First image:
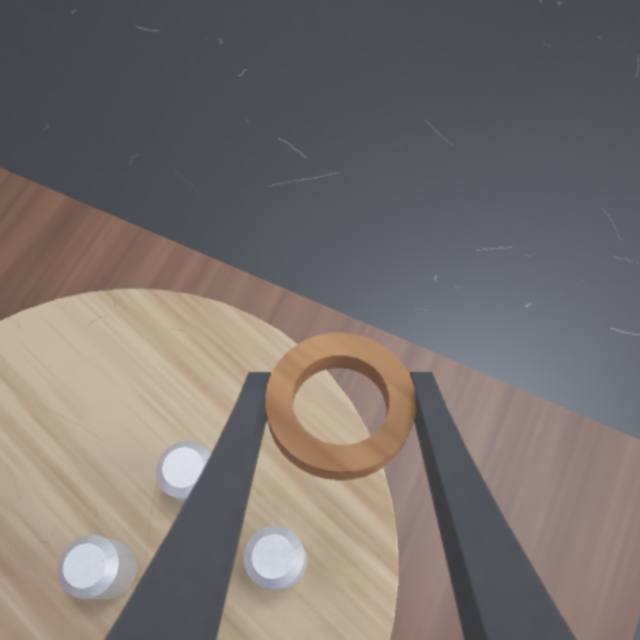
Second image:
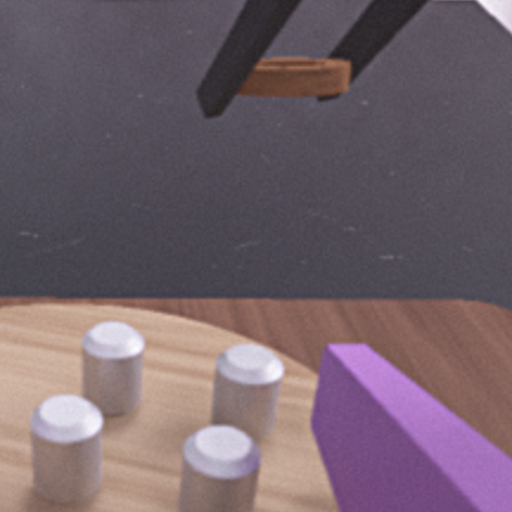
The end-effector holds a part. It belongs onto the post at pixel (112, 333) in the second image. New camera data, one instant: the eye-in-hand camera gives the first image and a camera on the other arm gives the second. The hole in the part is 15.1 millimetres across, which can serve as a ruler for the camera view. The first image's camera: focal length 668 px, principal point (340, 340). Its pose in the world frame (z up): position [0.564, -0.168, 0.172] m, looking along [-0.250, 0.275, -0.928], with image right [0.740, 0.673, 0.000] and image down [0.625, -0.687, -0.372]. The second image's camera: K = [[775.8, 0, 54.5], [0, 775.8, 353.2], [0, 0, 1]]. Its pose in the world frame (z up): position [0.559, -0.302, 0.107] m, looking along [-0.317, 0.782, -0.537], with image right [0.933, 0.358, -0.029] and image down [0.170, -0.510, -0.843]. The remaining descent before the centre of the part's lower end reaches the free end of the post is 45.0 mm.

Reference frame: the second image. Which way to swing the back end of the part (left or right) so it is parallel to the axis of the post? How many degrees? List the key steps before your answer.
Leading end at (282, 89)
10 mm back along its center line: (287, 32)
If it were straight, that would be at (289, 33)
The difference has a component of 1.2 px left
At about 5.64 px/mm, that's 1.2 / 5.64 = 0.2 mm
Its back end leans asin(0.2 / 10) = 1° that way, so its leading end points right
Answer: right, 1°
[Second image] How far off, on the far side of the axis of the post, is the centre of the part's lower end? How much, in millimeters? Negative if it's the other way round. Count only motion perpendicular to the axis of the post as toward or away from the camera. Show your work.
The second image: leading end at (282, 89), post at (112, 333)
The first image: leading end at (339, 410), post at (182, 467)
Let g be the gap along the axis, d the offset away from the second image's camera, and s the offset to the right in the second image
s ≈ 29.7 mm
In the second image it looks 46.4 mm out along the axis: 0.86 g + 0.51 d - 0.06 s = 46.4
In the first image it looks -22.6 mm across the axis (down is positive): -0.99 d - 0.14 s = -22.6
Solving: g = 45.0 mm, d = 18.6 mm
Answer: +18.6
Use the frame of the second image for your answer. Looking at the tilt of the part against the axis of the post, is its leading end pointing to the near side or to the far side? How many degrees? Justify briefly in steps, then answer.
Leading end at (282, 89)
10 mm back along its center line: (287, 32)
If it were straight, that would be at (289, 33)
The difference has a component of 1.5 px to the far side
At about 1.12 px/mm, that's 1.5 / 1.12 = 1.3 mm
Its back end leans asin(1.3 / 10) = 7° that way, so its leading end points to the near side
Answer: near side, 7°
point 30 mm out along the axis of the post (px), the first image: (146, 434)
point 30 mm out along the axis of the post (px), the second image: (114, 195)
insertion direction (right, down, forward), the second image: [0.03, 0.84, 0.54]
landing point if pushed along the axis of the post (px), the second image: (256, 299)
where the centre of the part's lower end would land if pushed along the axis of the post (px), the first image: (339, 465)
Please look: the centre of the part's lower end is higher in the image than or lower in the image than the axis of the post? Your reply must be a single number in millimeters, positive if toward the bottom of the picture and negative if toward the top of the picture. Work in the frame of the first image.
-0.3
